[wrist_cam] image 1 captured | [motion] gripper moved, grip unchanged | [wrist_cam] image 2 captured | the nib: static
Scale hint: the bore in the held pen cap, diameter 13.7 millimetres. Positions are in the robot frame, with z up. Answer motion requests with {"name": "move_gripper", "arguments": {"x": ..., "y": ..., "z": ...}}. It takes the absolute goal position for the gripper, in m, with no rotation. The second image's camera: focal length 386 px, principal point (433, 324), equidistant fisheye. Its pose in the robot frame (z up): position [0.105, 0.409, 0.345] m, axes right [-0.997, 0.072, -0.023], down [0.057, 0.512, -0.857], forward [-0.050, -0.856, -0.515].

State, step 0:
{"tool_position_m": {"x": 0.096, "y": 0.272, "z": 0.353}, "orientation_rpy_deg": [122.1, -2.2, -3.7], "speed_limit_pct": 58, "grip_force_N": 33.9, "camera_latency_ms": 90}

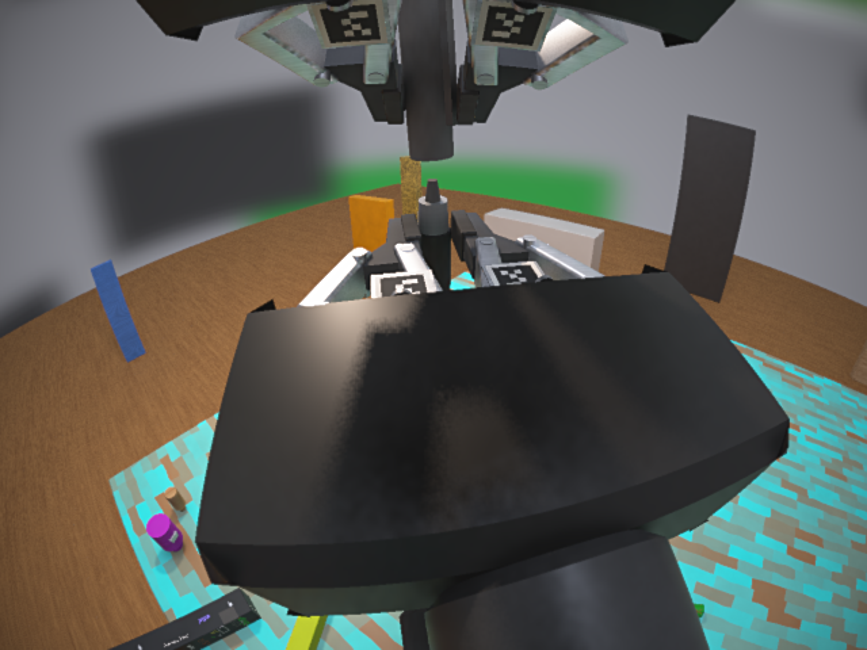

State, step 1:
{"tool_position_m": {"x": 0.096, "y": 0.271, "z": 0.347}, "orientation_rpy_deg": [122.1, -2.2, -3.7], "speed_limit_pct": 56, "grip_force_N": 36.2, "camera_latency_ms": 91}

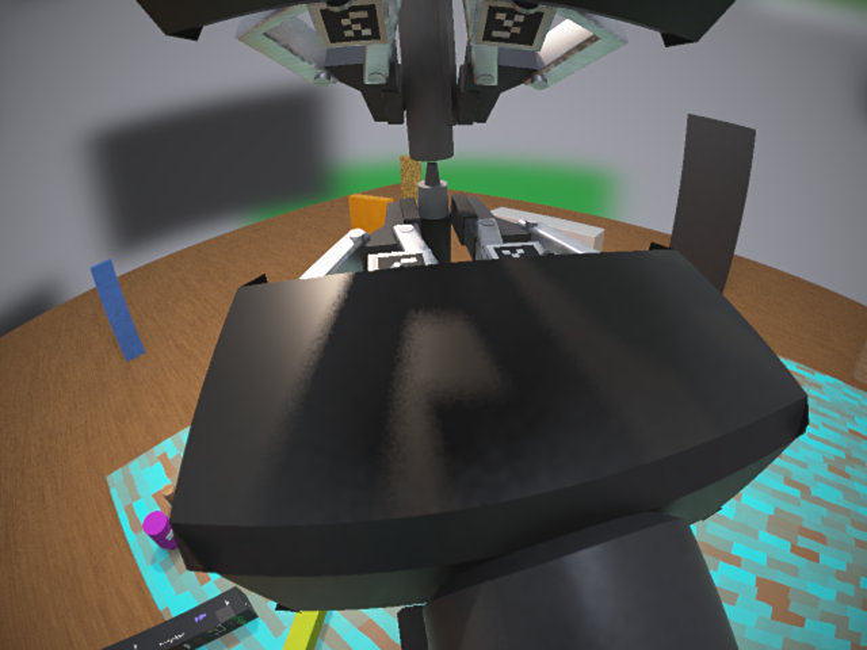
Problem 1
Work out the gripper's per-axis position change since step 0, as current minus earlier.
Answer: {"x": 0.000, "y": -0.001, "z": -0.006}
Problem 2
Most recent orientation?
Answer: [122.1, -2.2, -3.7]
